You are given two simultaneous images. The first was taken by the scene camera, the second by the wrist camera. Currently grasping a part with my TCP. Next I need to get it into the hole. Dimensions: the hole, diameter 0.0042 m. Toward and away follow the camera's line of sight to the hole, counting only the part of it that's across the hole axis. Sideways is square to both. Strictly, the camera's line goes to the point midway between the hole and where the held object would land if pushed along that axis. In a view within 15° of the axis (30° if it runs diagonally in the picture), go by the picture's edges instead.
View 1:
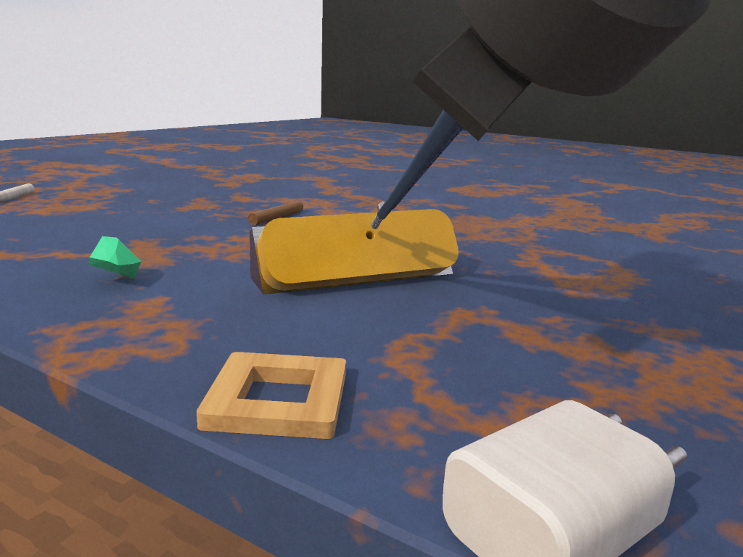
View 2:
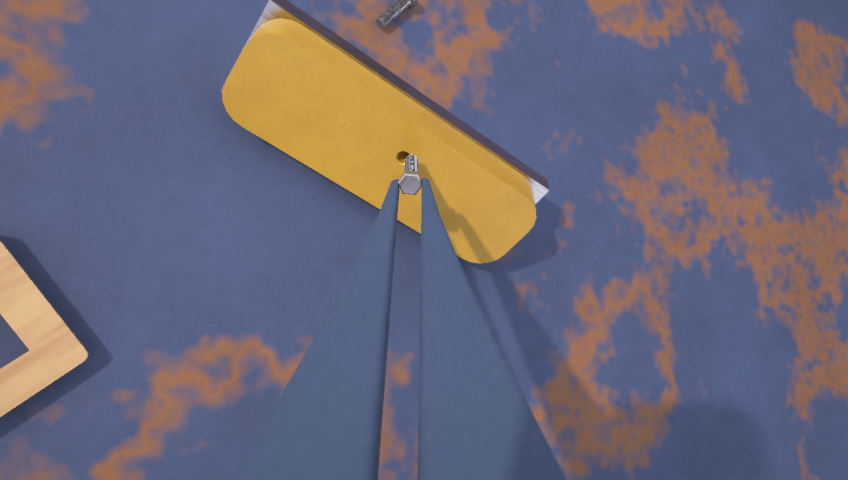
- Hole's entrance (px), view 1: [370, 235]
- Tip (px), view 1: [374, 226]
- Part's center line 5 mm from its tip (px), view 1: [377, 221]
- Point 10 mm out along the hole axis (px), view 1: [377, 228]
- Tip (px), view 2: [411, 160]
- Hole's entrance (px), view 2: [403, 158]
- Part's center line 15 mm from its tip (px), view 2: [410, 179]
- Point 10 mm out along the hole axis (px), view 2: [400, 175]
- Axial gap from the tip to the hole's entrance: 4.4 mm
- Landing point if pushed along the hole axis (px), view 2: [412, 153]
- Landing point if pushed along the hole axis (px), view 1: [371, 229]
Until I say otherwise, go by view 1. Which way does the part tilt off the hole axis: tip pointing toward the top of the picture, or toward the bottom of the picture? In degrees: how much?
Down, 9°
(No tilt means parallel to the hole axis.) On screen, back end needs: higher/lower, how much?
Lower, 9°
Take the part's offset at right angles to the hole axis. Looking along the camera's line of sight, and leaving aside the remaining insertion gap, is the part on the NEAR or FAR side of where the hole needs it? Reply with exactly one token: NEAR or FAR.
FAR
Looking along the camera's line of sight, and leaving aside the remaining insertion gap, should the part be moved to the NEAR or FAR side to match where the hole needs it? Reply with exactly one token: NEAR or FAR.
NEAR
